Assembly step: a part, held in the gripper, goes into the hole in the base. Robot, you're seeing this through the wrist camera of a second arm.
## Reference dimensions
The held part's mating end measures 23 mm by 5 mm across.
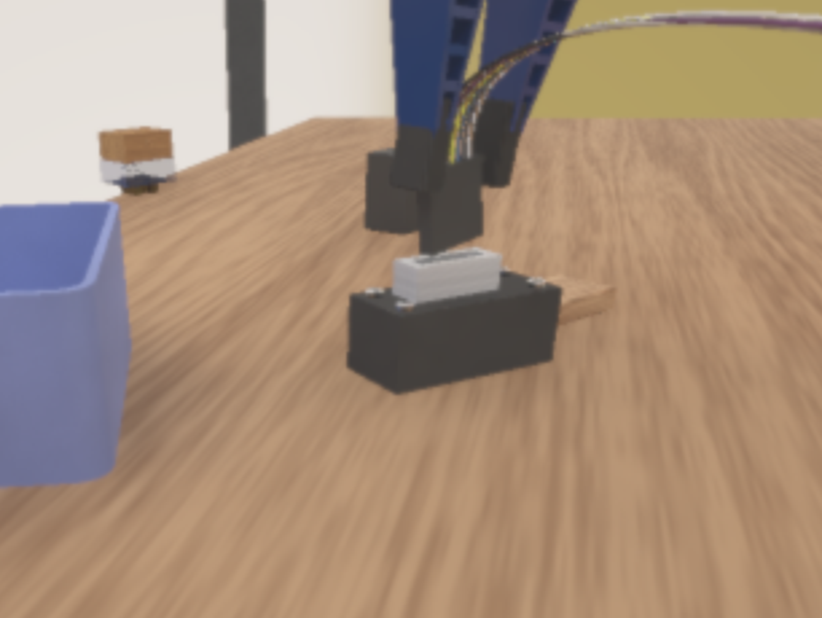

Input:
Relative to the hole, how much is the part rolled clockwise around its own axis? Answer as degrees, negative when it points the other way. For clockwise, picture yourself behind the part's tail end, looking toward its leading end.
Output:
-14
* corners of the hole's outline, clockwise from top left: (409, 260), (474, 250), (486, 254), (421, 264)

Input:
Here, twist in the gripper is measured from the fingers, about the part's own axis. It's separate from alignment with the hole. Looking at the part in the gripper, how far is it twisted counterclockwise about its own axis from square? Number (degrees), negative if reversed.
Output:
-5
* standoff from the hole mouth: 4.0 mm
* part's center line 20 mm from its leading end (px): (449, 174)
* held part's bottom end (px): (451, 245)

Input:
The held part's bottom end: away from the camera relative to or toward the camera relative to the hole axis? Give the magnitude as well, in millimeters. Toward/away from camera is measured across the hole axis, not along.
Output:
Can't tell exactly from this view: somewhere between 5.0 mm toward and 10.0 mm away. I'd look again from closer, or from another side.
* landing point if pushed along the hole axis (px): (450, 259)

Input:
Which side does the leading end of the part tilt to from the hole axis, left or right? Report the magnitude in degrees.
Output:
right, 6°

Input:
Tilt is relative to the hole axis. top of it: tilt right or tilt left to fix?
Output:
right
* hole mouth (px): (448, 257)
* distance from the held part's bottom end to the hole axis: 2.2 mm
